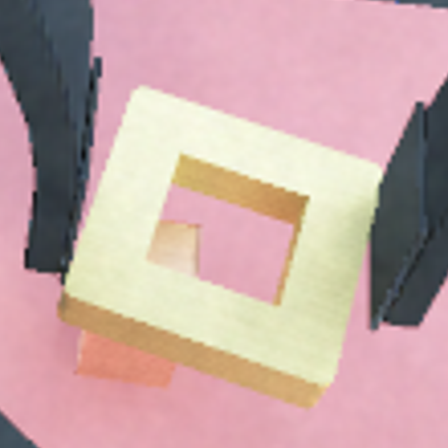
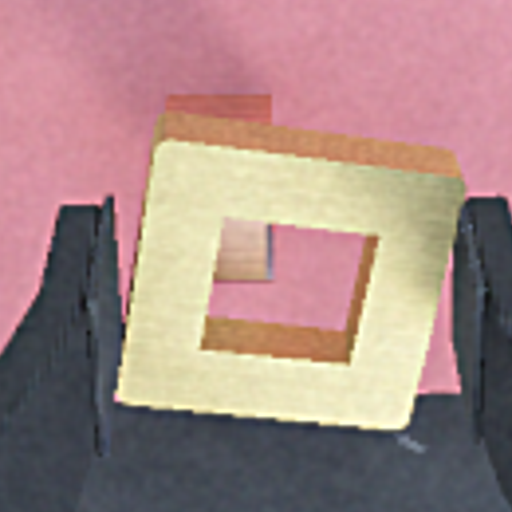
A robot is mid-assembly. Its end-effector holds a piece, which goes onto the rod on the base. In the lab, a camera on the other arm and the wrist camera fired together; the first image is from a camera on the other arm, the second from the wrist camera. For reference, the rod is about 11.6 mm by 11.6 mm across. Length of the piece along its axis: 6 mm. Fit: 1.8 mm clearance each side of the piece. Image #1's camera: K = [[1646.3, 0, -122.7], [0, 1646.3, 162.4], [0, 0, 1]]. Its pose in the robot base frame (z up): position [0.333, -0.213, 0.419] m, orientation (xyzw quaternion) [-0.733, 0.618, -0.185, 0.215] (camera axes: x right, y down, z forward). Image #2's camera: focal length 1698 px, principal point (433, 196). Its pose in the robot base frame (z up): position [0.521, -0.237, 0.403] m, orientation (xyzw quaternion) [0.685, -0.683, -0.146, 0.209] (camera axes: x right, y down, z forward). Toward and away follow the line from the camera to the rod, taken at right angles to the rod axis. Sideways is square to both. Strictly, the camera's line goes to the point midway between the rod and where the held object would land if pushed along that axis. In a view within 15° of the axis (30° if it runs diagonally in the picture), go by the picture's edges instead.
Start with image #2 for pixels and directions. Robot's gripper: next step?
Swing the piece's back end 3° to the left, pivoting on its leading end. Roll it 11° anticlockwise, as seen from its back end. Shift the piece 7.0 mm to the left. Then push it straight on.

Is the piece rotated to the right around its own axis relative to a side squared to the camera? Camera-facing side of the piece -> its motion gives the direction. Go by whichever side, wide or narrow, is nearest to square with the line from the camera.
Yes

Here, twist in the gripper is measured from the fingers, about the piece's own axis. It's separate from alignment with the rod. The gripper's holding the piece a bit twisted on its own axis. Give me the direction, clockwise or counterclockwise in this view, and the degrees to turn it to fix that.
Counterclockwise, 11°

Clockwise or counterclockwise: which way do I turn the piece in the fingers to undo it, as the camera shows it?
counterclockwise
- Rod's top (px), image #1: (150, 256)
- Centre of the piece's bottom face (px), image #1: (215, 256)
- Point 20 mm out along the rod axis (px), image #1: (177, 163)
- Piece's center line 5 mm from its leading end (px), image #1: (225, 234)
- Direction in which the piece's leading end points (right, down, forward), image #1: [-0.06, 0.54, 0.84]
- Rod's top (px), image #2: (216, 238)
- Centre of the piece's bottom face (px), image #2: (284, 259)
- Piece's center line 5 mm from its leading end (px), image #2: (287, 285)
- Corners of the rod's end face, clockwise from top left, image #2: (163, 196), (264, 194), (266, 278), (168, 281)
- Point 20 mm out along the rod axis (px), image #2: (210, 347)
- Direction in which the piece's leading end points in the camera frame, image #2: [-0.14, -0.48, 0.87]
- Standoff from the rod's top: 3.4 mm
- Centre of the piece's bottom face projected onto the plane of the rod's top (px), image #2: (284, 242)
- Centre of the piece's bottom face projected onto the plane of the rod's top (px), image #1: (209, 270)

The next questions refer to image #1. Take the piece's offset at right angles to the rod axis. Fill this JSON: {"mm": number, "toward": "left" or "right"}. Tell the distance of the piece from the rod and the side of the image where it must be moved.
{"mm": 7.0, "toward": "left"}
